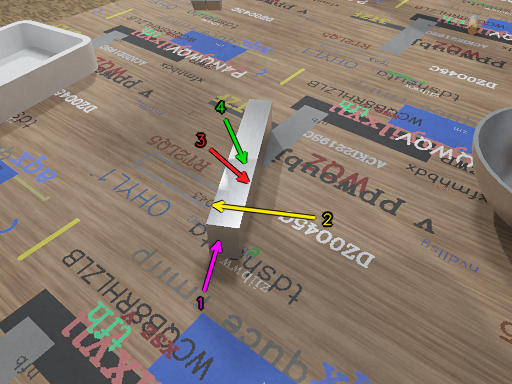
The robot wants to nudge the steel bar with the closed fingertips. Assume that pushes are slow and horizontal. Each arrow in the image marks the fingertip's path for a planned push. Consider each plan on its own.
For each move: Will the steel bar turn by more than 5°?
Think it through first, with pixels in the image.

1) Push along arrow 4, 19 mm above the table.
Center of mass: (245, 167)
Path: (225, 120) to (244, 161)
The line of the push goes through the center of mass.
The fingertip meets that side 64° from head-on, so it slides along it, and the force ends up left of the center of mass.
That turns it clockwise.
Answer: Yes.

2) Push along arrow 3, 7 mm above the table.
Center of mass: (245, 167)
Path: (210, 149) to (247, 181)
Looking along the push, its line passes 3 mm right of the center of mass.
That leaves almost no lever to turn it.
Answer: No.
